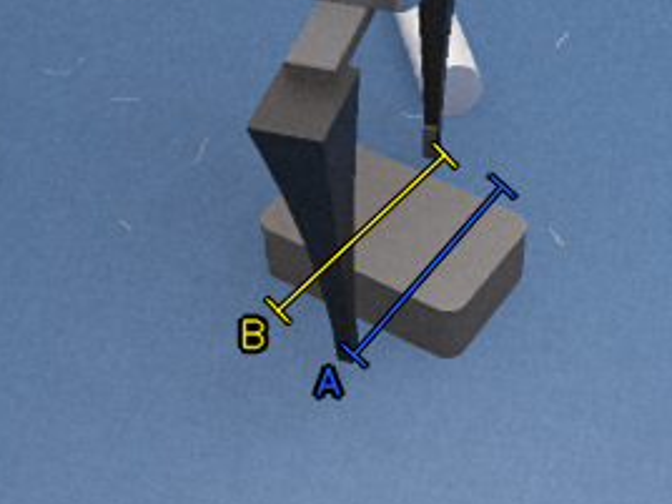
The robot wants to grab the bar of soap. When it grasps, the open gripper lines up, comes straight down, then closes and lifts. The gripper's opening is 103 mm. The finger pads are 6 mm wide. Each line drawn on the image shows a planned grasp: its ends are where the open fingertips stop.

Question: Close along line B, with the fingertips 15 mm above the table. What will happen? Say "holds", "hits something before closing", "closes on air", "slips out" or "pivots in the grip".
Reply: holds
